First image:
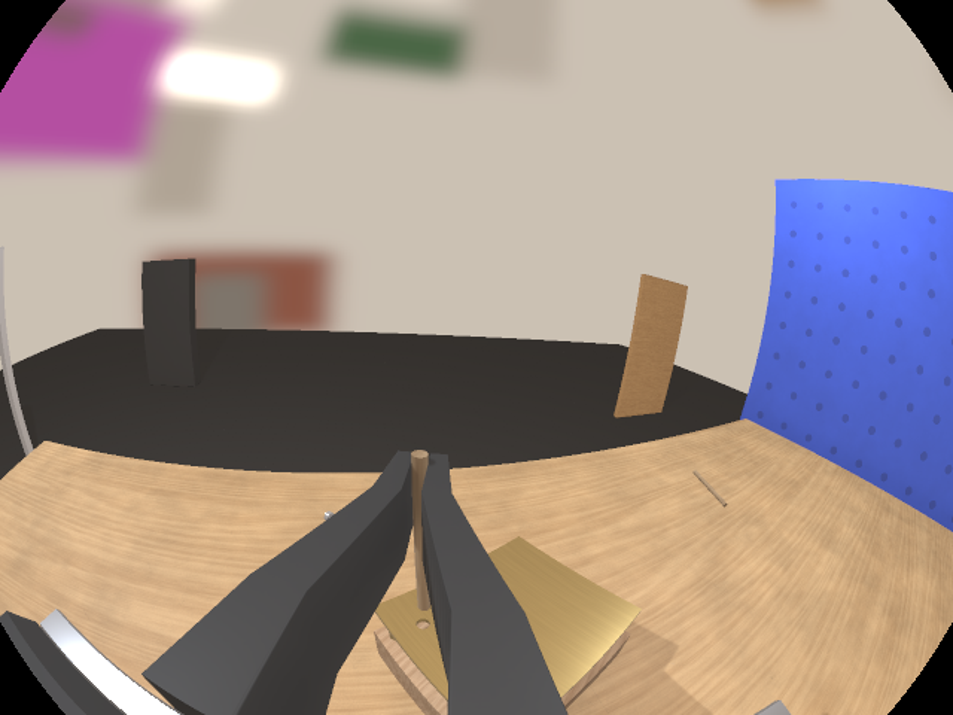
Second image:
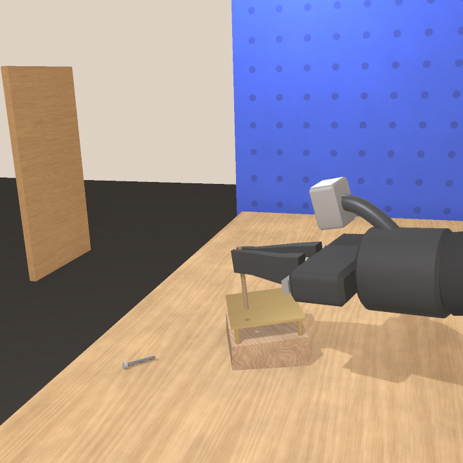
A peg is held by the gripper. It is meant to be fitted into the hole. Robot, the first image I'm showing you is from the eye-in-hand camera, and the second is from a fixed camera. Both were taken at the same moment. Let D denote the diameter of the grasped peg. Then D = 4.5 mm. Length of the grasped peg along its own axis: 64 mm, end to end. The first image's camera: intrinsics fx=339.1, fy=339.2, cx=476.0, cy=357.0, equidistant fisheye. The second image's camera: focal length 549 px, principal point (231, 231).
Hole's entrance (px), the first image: (423, 623)
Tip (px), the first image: (424, 606)
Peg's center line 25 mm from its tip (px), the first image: (421, 560)
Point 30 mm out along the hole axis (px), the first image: (420, 574)
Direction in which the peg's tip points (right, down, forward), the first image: [-0.06, 0.98, 0.18]
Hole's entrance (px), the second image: (247, 319)
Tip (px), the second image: (246, 308)
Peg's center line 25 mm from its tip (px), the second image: (243, 284)
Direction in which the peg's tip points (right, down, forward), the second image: [0.11, 0.95, 0.28]
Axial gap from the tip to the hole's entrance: 12 mm
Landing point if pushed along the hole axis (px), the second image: (247, 319)
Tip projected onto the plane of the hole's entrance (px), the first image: (425, 623)
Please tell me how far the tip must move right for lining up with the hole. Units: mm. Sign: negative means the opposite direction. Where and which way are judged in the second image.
0
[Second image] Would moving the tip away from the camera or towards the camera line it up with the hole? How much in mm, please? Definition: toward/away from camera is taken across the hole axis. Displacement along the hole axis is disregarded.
1 mm towards
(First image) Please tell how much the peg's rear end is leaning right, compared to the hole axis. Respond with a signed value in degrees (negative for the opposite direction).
0
